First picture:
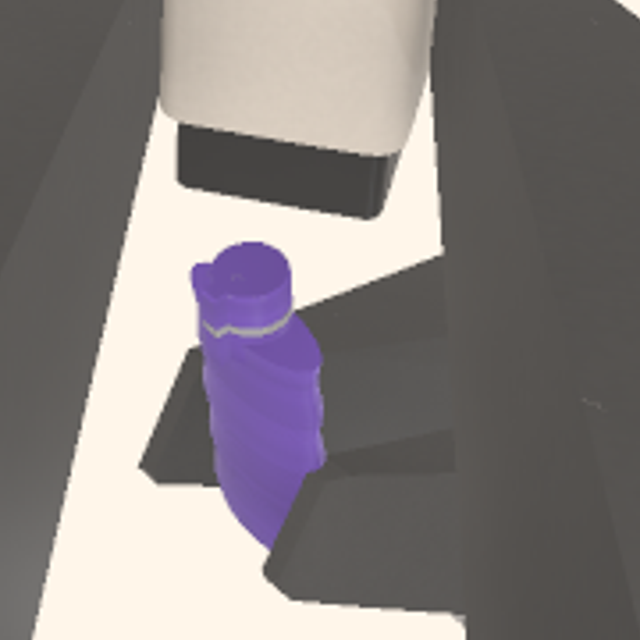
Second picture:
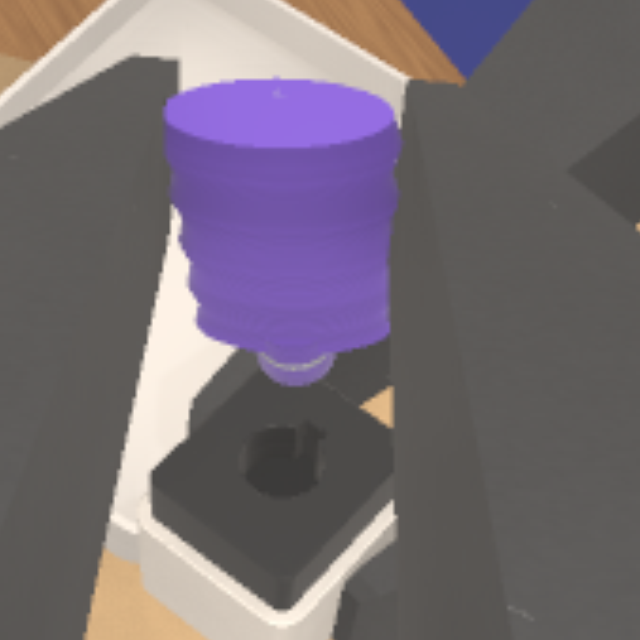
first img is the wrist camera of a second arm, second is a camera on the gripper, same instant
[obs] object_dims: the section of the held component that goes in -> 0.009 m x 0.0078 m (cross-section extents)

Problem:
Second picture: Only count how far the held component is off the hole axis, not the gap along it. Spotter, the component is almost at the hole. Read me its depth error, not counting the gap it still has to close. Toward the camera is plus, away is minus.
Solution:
-6 mm
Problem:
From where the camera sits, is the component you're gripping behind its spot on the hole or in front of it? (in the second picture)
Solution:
Behind
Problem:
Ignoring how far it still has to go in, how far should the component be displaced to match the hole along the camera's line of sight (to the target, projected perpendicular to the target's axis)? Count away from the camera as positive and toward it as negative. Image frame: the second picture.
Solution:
-6 mm
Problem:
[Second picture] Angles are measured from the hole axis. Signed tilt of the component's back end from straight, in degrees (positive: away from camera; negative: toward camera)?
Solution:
-11°
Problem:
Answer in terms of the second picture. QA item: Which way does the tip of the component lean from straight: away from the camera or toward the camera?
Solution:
The tip leans 11° away from the camera.
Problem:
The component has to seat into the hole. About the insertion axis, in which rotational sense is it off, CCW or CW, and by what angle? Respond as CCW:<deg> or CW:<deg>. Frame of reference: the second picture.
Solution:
CCW:37
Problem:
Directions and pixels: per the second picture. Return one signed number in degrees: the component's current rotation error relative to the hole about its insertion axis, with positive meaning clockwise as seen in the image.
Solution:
-37
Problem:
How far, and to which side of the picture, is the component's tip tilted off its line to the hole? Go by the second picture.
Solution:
4° to the right
